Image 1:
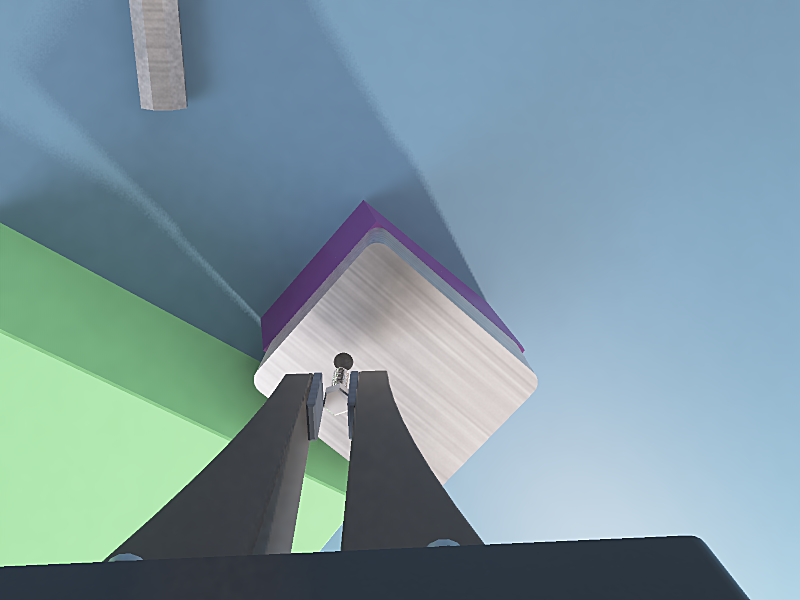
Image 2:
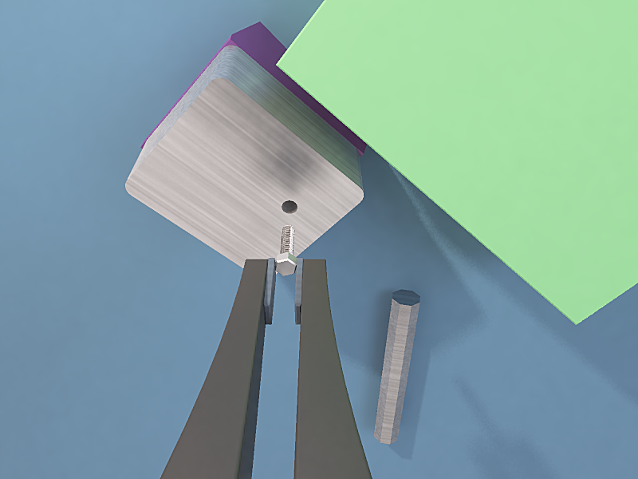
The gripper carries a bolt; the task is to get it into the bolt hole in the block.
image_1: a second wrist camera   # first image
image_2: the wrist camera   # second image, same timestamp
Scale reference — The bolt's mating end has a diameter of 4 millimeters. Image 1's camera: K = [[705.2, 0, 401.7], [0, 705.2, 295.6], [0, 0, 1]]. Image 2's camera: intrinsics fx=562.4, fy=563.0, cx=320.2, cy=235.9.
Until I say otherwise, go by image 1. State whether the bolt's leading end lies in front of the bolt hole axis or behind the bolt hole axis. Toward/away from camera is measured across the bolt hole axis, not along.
In front
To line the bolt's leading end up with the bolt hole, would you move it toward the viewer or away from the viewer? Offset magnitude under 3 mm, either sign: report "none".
none
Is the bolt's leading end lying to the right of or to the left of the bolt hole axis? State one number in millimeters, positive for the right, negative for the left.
-0.2
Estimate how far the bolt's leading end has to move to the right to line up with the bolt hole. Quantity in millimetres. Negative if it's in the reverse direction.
0.2
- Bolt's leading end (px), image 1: [340, 374]
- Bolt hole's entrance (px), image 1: [343, 362]
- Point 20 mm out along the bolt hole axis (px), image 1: [339, 388]
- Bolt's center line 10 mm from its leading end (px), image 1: [338, 388]
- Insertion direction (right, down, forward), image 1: [-0.03, -0.24, 0.97]
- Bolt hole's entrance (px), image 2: [289, 207]
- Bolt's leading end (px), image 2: [288, 229]
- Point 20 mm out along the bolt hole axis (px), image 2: [287, 243]
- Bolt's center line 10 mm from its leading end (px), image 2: [287, 249]
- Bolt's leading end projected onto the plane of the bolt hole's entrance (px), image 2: [289, 208]
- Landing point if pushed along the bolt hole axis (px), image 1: [343, 359]
